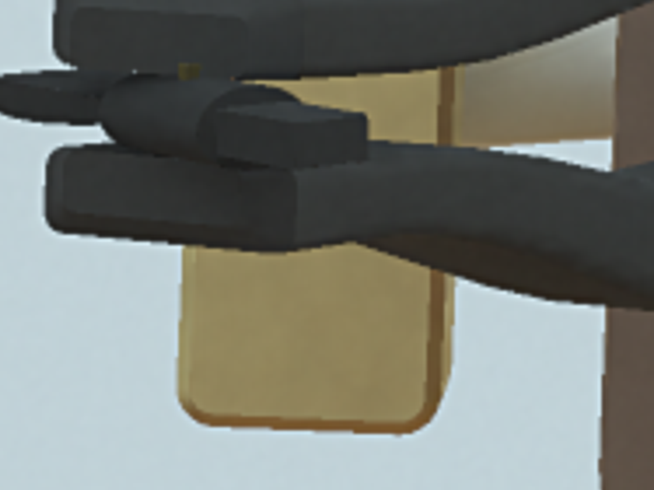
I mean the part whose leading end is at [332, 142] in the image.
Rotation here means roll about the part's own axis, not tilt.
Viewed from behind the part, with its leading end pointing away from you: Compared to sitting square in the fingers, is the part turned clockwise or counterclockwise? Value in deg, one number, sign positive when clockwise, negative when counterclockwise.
5
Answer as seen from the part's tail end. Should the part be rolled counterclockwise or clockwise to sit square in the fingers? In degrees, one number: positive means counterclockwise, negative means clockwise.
5
